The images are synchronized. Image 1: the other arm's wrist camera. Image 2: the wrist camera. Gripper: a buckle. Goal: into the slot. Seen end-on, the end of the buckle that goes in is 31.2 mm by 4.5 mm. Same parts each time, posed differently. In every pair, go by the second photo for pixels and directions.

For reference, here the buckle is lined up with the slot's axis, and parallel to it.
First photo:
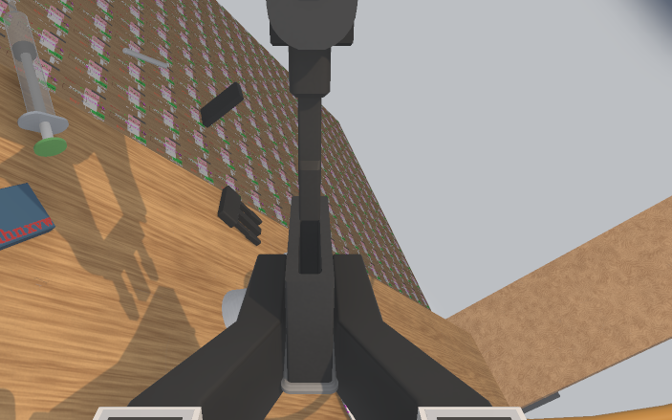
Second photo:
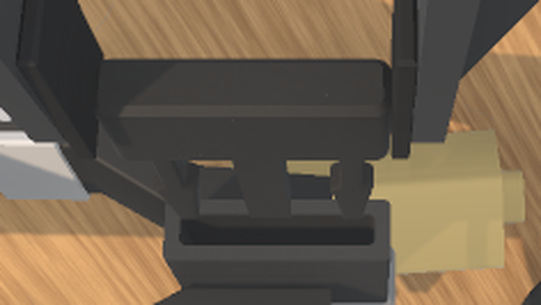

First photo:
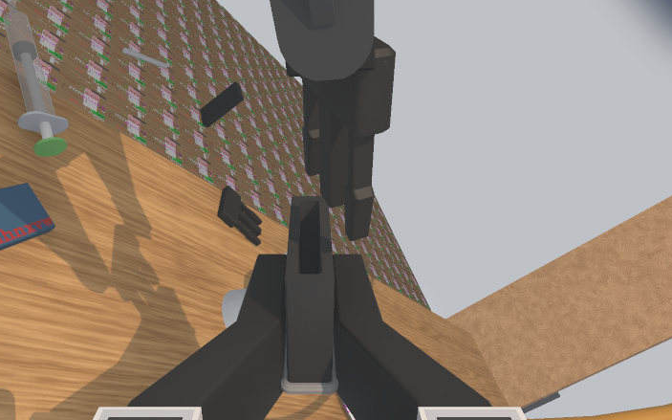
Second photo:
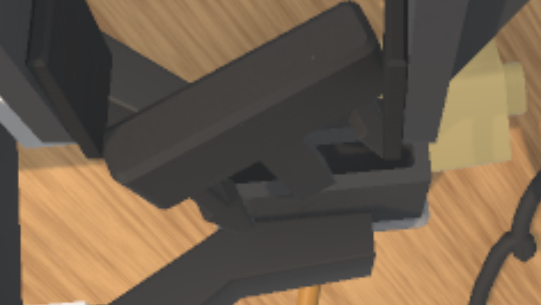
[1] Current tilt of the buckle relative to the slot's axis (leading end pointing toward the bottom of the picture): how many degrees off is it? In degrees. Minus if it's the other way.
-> 0

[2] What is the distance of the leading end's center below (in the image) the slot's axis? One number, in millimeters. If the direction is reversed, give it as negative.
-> 6

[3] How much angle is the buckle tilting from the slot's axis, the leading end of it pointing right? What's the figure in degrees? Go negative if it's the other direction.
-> 10

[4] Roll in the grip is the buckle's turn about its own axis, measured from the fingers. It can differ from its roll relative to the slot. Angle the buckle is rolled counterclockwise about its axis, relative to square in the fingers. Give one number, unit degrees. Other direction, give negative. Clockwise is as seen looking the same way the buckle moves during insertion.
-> 26

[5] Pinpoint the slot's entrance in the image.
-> [316, 160]

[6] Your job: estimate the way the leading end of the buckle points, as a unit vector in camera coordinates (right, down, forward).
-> [0.17, 0.23, 0.96]

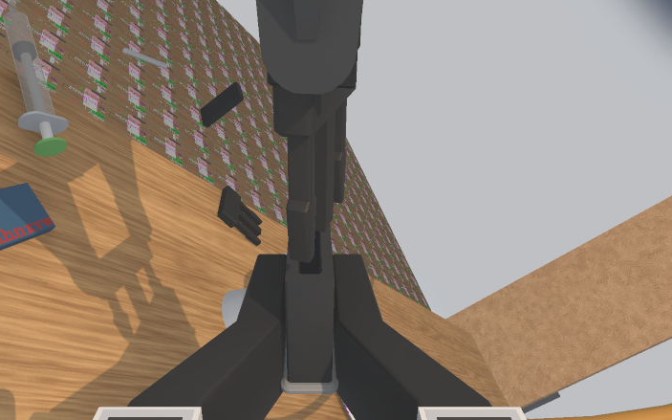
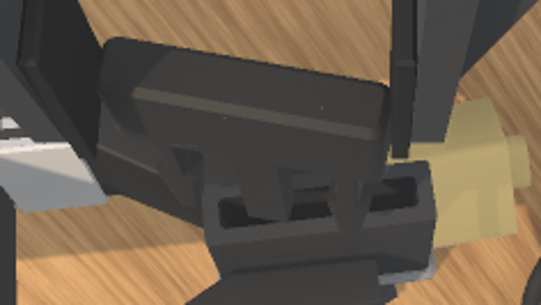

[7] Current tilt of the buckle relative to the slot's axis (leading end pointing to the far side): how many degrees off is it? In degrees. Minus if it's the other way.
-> 0

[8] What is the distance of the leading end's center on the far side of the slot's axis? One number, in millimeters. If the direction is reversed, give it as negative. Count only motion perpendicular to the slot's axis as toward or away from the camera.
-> -2

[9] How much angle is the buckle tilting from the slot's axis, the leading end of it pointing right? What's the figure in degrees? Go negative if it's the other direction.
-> 0

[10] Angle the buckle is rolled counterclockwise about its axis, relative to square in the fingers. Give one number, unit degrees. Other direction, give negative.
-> -11

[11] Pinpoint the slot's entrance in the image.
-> [318, 202]

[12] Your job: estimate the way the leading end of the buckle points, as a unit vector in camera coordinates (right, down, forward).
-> [0.00, 0.34, 0.94]

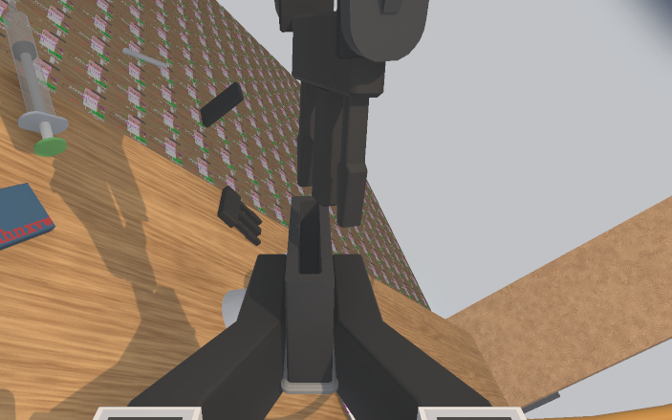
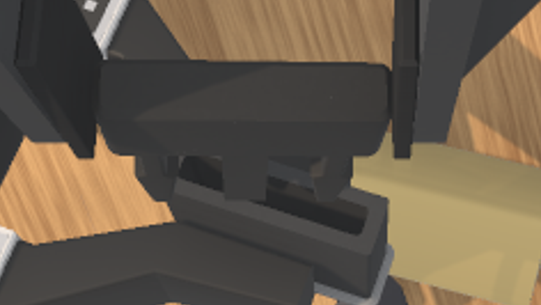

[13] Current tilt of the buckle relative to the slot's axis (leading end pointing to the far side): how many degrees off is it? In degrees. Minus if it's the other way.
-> 6

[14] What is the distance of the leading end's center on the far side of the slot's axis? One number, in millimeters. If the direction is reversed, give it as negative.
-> -2

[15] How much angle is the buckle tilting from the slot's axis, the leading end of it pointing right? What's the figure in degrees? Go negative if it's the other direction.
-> -5

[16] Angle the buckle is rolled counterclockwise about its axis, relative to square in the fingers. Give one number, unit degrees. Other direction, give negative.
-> 2

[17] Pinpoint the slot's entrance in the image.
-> [272, 192]

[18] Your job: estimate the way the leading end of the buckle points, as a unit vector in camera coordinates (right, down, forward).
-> [-0.11, 0.26, 0.96]

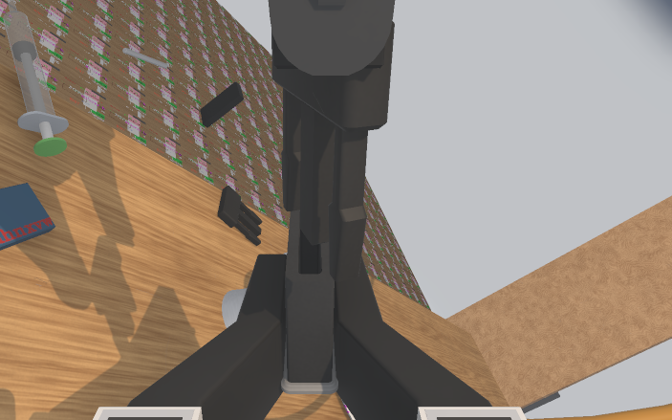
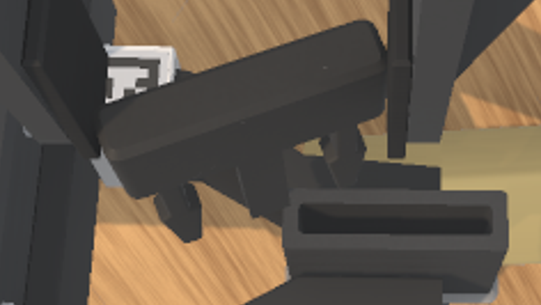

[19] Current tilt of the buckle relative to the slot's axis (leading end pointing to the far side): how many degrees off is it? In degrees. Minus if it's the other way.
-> 1

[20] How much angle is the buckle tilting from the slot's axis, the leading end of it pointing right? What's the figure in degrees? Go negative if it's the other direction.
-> -1

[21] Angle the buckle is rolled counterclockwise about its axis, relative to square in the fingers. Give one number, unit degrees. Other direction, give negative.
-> 21

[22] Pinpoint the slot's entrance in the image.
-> [395, 219]

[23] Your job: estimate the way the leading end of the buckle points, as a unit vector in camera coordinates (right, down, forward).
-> [-0.02, 0.31, 0.95]
